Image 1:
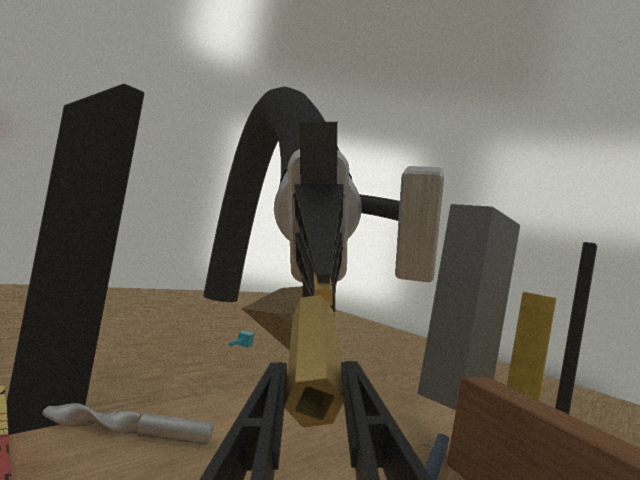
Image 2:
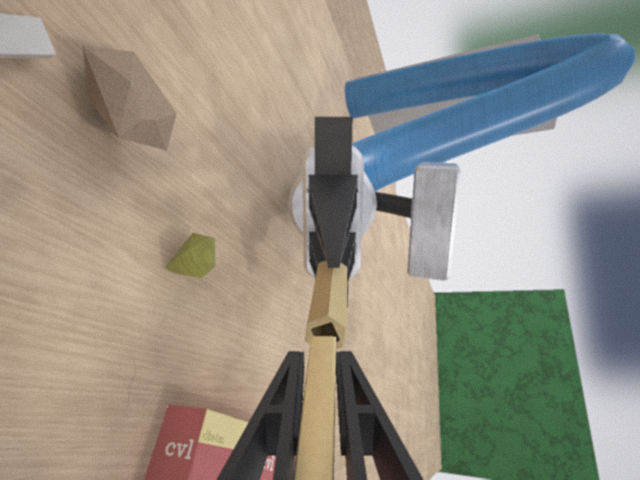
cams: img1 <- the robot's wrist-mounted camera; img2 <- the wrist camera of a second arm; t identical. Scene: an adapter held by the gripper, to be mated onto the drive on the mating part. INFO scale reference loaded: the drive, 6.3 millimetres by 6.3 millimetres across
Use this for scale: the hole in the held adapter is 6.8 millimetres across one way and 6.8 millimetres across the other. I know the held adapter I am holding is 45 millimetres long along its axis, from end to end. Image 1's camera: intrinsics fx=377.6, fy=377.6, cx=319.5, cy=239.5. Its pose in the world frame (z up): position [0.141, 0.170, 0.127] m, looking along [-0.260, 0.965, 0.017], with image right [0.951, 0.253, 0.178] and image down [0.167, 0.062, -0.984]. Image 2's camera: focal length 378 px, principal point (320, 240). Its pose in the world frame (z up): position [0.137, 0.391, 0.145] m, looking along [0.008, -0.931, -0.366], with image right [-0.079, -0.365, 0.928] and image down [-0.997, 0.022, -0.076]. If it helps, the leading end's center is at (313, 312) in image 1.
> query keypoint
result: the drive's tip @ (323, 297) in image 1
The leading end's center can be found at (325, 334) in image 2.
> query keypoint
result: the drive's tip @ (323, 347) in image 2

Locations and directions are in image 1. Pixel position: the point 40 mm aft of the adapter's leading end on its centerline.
(314, 389)

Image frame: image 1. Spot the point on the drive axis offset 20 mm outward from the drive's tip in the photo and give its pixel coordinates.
(325, 324)

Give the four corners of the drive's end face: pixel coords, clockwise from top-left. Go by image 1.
(314, 289), (332, 289), (332, 305), (314, 305)

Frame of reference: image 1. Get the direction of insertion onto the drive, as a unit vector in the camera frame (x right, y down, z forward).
[-0.02, -0.27, 0.96]

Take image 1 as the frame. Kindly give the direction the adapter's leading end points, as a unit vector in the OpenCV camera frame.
[-0.03, -0.25, 0.97]

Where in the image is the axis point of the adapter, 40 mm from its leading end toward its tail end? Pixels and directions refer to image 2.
(331, 277)

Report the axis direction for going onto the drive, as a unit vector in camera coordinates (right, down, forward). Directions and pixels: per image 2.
[-0.05, 0.31, -0.95]

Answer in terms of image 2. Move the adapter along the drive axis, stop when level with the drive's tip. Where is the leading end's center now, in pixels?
(323, 359)

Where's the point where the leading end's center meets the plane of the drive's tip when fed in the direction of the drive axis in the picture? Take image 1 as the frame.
(312, 297)

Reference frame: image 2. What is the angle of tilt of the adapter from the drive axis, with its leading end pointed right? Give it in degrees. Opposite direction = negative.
-1

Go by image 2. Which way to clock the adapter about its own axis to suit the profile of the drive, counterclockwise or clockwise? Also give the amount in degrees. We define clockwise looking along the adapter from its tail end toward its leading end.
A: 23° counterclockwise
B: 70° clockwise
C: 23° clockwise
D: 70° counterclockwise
A

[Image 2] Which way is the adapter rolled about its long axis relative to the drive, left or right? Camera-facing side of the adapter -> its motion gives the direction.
left

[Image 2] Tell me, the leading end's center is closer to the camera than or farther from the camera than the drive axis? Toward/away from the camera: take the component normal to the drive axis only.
farther

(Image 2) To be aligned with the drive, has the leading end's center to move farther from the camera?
no

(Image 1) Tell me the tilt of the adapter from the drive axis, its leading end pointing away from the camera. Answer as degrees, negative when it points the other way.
1
